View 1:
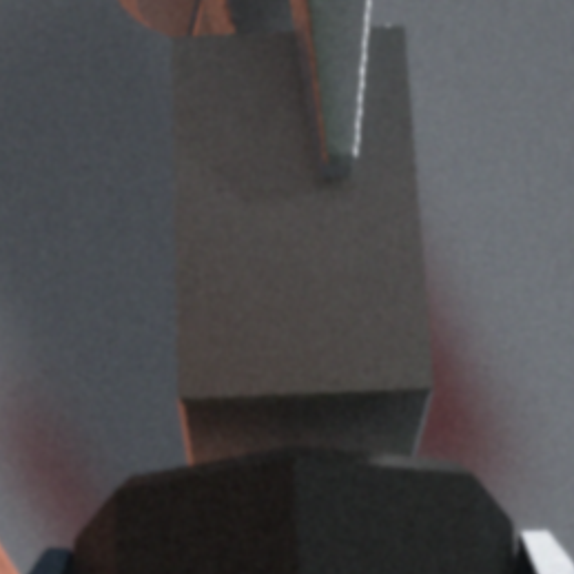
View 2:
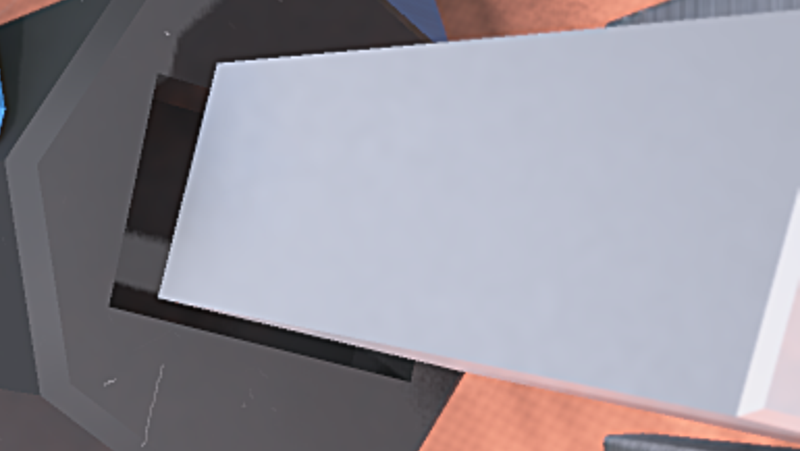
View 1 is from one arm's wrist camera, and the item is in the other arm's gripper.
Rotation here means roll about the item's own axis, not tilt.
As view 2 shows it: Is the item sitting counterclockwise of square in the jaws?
No
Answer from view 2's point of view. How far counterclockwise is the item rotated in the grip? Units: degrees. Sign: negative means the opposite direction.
-13.6
